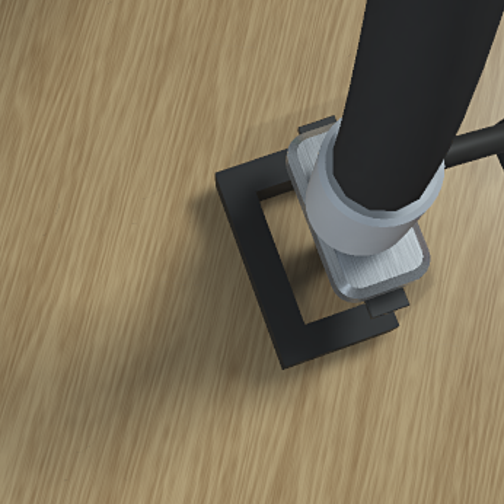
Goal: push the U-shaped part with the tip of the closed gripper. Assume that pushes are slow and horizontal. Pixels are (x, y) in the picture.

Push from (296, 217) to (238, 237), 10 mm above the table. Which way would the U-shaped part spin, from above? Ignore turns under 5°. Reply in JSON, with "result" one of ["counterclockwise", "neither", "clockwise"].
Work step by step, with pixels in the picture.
In the picture, it goes mostly left.
The center of mass is at (288, 258).
The push's line passes above the center of mass.
Pushing left, above the center of mass, turns it counterclockwise.
Answer: {"result": "counterclockwise"}
